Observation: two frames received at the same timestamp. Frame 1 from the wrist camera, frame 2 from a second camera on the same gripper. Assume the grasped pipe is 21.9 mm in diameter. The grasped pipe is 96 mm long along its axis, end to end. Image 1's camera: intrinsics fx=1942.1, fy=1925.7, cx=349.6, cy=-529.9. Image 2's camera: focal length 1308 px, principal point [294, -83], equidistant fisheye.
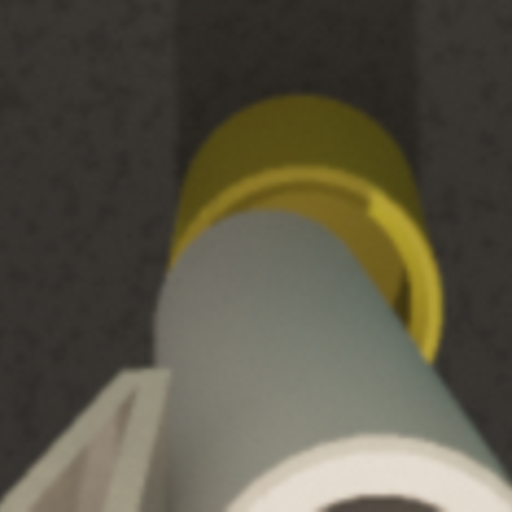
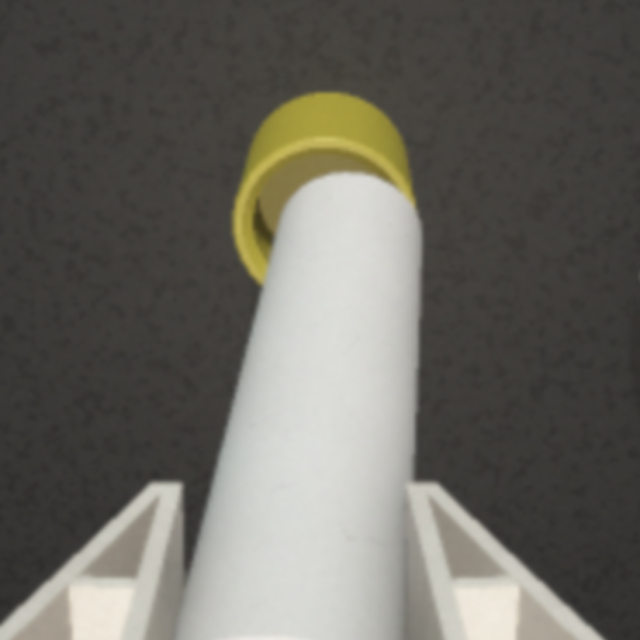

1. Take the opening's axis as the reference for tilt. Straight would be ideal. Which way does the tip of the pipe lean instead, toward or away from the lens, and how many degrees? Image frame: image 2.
Toward the lens, 9°
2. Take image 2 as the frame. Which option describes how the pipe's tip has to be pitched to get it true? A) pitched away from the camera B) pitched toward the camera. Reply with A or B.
A
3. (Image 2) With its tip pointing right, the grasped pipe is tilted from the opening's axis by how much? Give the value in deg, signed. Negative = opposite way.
4
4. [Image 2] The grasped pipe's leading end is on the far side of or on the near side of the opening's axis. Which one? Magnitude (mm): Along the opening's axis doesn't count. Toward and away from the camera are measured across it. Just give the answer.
0.1 mm to the far side
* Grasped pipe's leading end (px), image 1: [265, 325]
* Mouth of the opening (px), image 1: [302, 309]
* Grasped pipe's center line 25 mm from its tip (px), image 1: [282, 378]
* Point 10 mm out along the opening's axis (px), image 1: [304, 345]
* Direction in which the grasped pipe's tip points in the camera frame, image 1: [-0.10, 0.24, 0.96]
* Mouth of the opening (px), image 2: [325, 226]
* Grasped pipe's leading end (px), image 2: [349, 237]
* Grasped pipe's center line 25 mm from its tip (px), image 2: [337, 323]
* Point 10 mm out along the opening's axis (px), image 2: [324, 248]
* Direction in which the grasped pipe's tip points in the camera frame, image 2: [0.10, -0.24, 0.96]
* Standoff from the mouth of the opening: 4.7 mm
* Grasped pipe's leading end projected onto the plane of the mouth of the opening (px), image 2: [349, 227]
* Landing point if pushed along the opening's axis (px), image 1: [265, 309]
